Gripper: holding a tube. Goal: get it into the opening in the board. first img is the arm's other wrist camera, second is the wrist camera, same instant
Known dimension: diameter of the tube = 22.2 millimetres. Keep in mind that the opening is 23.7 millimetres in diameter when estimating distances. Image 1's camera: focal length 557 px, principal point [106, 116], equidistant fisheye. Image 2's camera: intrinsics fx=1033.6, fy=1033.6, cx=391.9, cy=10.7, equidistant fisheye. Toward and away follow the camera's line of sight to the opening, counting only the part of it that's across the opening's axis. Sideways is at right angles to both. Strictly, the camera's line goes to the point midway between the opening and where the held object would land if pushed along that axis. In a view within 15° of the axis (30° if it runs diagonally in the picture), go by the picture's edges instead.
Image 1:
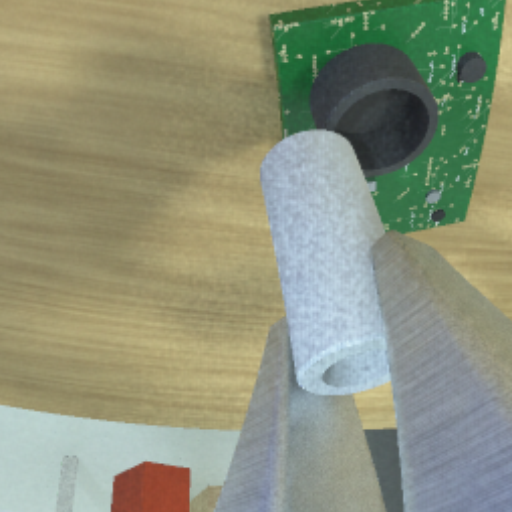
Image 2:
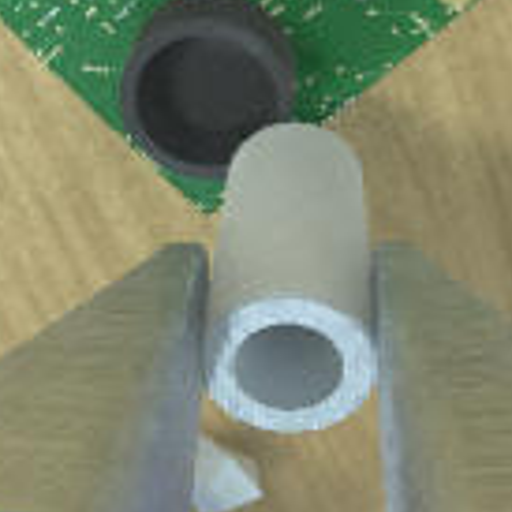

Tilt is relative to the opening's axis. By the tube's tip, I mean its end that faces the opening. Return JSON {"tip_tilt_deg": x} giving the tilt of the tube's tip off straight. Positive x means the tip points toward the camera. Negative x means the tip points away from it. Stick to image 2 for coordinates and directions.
{"tip_tilt_deg": -1.8}

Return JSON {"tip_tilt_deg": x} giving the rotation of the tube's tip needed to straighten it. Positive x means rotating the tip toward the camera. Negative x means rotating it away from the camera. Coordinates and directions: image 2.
{"tip_tilt_deg": 1.8}

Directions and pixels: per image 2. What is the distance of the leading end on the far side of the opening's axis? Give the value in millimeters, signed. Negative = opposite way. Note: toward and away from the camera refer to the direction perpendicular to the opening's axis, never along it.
10.5

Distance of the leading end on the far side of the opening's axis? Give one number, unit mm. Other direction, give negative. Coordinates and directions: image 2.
10.5
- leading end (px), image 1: [307, 168]
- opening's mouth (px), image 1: [382, 131]
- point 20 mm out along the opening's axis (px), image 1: [408, 194]
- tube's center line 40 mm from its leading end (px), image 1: [350, 323]
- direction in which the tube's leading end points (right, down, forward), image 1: [0.05, -0.62, 0.79]
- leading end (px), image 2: [295, 183]
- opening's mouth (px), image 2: [205, 103]
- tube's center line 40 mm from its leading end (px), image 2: [289, 324]
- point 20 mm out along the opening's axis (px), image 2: [193, 160]
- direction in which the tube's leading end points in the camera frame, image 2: [-0.06, -0.31, 0.95]
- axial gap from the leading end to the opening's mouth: 4.9 mm
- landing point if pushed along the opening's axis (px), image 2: [295, 169]
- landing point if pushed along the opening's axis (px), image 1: [303, 153]

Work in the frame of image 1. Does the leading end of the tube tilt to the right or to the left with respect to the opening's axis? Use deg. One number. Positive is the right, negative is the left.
-1.6

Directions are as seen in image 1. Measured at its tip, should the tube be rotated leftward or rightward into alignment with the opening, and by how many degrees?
Rightward, 1.6°
